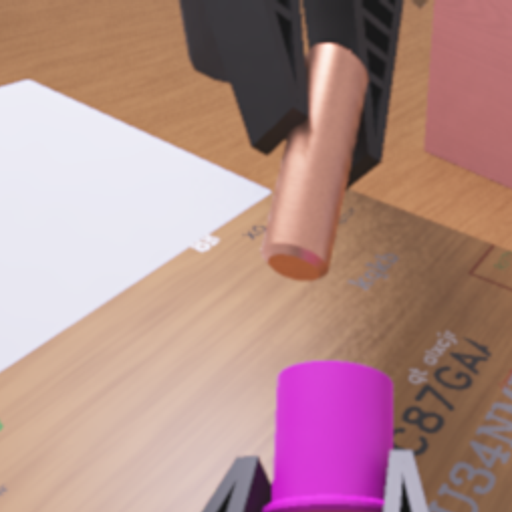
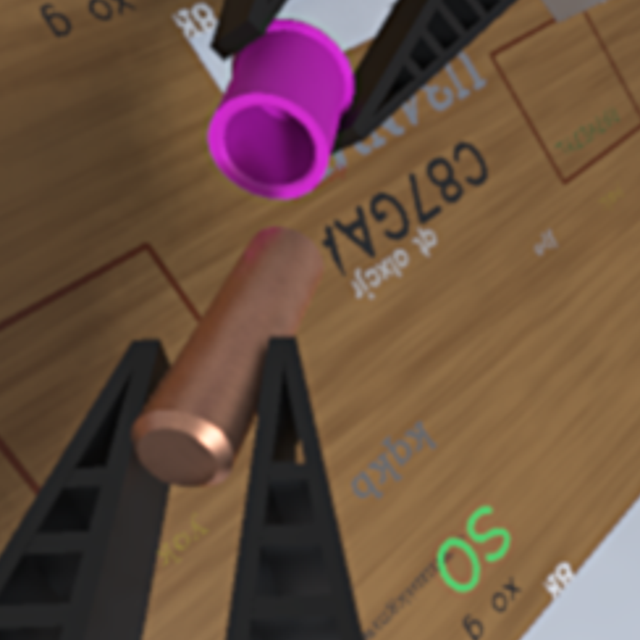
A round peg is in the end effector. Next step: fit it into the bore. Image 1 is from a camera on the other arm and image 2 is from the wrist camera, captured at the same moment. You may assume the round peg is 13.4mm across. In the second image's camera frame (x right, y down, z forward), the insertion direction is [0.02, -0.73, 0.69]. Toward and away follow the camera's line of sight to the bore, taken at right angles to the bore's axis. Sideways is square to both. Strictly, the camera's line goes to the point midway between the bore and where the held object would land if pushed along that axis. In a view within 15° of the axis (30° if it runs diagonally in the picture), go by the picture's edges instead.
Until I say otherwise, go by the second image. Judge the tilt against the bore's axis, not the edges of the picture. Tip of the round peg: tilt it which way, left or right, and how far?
8° to the left
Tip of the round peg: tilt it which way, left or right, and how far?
8° to the left
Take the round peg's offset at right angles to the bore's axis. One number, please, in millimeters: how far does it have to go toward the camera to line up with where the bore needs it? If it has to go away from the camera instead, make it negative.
+3 mm
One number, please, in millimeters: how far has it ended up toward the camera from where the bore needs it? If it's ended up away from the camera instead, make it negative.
-3 mm
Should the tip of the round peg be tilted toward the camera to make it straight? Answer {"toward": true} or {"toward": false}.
{"toward": true}
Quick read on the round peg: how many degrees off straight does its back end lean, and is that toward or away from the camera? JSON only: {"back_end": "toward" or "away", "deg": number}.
{"back_end": "toward", "deg": 5}
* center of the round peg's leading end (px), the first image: (293,268)
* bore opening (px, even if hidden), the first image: (336,383)
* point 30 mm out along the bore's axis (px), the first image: (339,249)
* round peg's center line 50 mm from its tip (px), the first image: (337,65)
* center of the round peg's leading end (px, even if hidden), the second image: (287,257)
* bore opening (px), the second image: (268,149)
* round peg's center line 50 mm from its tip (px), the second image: (178,457)
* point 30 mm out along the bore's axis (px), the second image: (235,248)
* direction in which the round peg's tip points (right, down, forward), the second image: [0.11, -0.62, 0.78]
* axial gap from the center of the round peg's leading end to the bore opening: 25 mm
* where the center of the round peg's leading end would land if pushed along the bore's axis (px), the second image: (309,176)
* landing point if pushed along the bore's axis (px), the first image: (289,381)
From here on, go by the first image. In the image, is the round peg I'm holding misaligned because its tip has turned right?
No
